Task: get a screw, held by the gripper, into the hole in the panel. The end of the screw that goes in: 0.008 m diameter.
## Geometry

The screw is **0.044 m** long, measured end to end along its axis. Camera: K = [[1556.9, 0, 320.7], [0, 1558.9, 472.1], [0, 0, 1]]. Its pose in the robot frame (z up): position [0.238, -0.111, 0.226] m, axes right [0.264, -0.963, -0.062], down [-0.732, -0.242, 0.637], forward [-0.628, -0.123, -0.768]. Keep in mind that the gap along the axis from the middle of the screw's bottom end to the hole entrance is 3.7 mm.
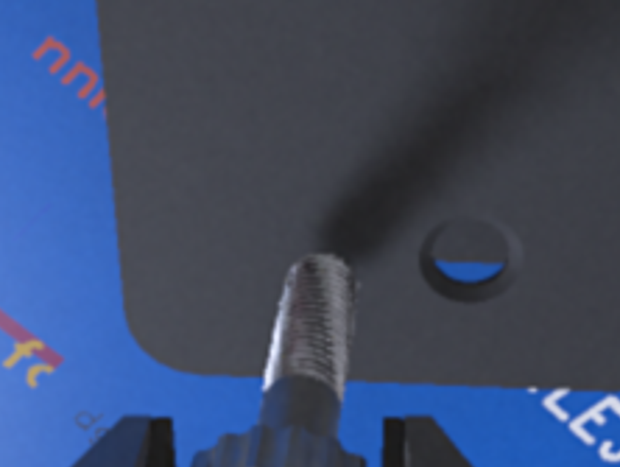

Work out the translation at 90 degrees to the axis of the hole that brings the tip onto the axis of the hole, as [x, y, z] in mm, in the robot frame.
[5.4, -15.0, 0.0]
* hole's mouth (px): (470, 259)
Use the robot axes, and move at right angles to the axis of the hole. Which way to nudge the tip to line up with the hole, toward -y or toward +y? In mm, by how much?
15 mm -y
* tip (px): (322, 282)
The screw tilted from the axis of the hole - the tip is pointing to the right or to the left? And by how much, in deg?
2° right
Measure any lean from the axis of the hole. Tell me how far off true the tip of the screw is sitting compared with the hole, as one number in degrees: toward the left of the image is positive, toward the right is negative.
-2°
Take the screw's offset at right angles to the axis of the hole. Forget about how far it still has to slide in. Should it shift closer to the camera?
Yes
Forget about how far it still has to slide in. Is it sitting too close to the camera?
No
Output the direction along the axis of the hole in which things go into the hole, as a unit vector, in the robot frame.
[0.00, 0.00, -1.00]
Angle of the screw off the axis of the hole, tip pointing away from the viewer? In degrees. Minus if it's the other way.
+1
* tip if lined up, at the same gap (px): (471, 277)
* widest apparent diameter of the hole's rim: 78 px
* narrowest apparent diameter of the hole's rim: 66 px
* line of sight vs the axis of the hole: 32°
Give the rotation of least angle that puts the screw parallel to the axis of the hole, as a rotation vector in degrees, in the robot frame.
[2, 0, 0]
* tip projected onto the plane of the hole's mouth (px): (324, 264)
